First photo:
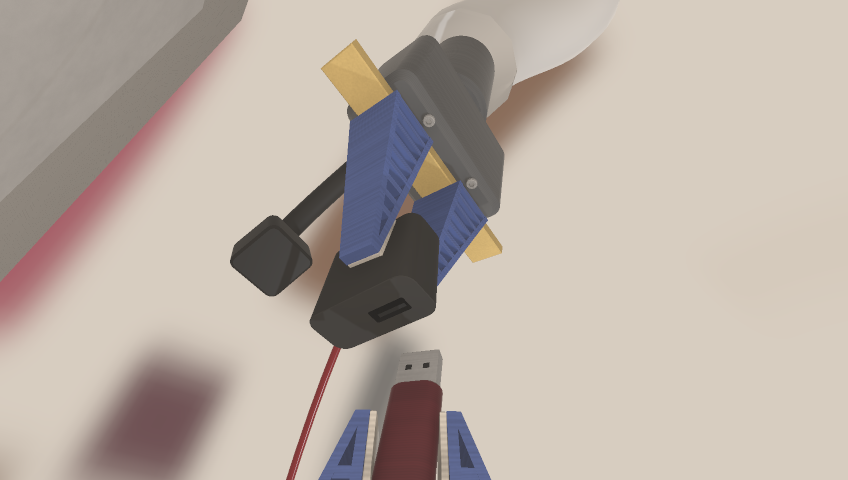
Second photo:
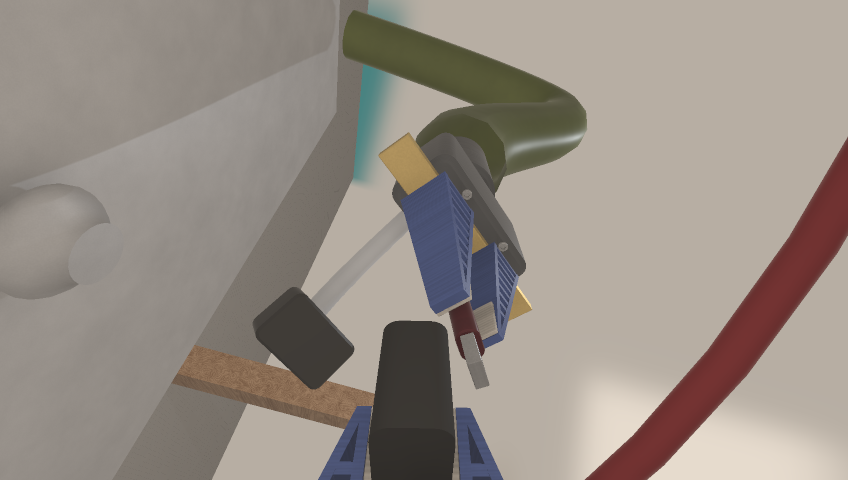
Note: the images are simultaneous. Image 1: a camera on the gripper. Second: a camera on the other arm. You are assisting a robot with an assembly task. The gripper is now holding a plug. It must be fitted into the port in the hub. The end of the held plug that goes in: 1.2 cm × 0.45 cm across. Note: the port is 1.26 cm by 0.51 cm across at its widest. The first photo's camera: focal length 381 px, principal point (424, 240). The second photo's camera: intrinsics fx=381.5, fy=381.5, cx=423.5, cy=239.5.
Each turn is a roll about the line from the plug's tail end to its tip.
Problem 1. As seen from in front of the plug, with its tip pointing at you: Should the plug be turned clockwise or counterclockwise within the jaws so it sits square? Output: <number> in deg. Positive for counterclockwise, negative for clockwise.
18
